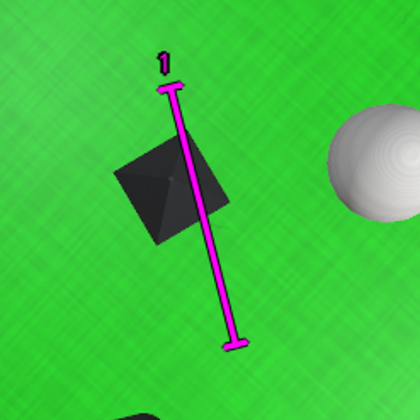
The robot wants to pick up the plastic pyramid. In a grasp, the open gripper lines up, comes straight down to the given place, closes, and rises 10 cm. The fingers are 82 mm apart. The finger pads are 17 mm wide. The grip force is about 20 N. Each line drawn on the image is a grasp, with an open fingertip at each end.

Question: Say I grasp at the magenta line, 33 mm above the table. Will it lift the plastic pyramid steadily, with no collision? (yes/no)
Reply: no
